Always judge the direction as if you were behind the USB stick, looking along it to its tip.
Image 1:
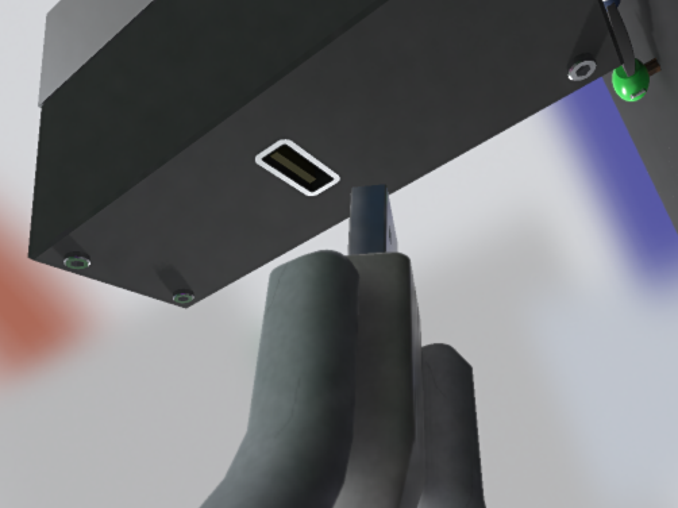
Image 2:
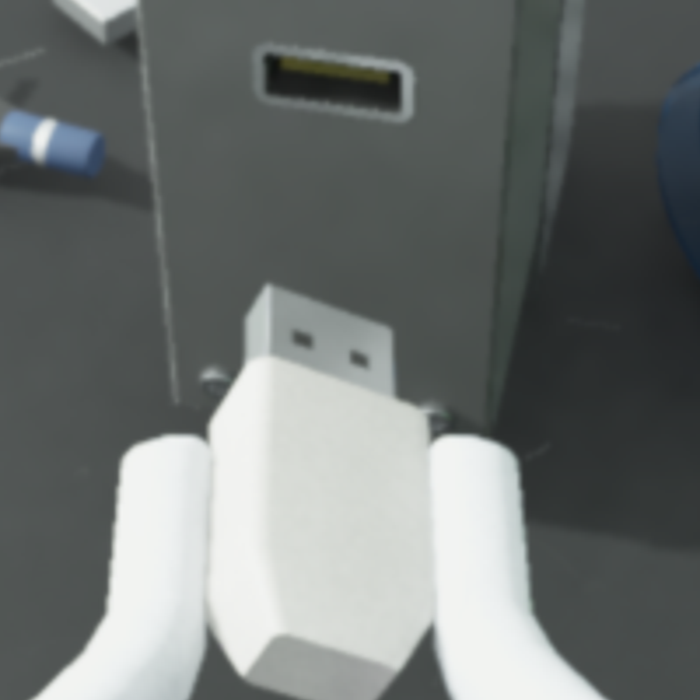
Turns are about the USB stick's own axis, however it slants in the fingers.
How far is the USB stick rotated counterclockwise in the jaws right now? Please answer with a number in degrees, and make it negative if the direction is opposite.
-25.8
